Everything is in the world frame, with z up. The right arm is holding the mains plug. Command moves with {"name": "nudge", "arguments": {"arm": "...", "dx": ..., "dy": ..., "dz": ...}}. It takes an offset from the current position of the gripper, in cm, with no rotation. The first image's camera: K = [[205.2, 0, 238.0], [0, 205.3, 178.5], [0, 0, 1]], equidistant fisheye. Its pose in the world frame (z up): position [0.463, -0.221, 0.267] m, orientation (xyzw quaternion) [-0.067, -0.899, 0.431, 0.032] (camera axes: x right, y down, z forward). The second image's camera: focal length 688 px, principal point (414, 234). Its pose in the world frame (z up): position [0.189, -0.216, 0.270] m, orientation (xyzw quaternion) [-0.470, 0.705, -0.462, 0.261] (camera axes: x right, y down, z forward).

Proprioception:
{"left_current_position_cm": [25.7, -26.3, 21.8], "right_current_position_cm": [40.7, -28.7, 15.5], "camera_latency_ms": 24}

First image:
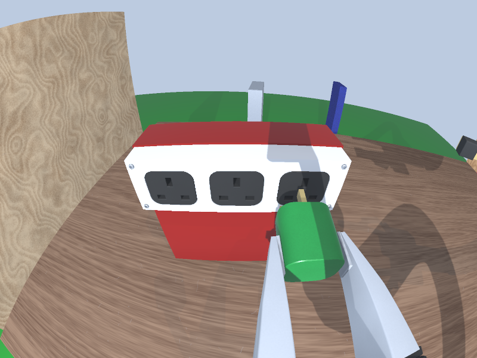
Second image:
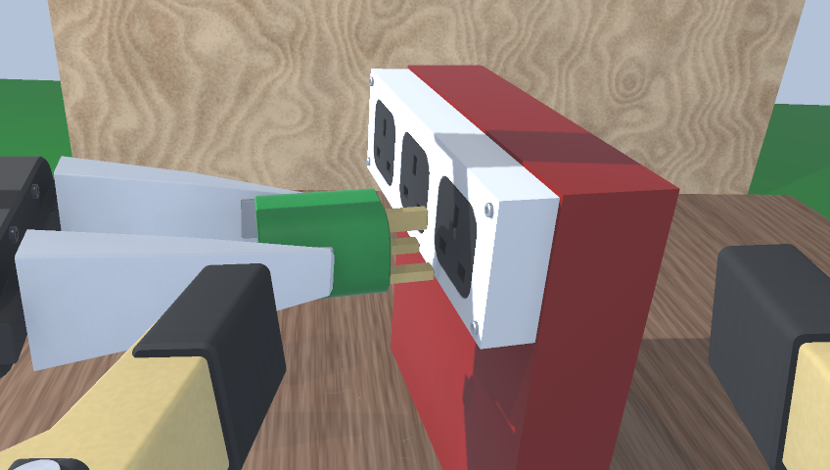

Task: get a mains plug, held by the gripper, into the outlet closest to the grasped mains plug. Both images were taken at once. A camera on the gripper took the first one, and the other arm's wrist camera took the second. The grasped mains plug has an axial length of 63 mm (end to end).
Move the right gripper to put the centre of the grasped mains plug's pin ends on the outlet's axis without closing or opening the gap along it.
{"name": "nudge", "arguments": {"arm": "right", "dx": -0.6, "dy": 0.1, "dz": 0.2}}
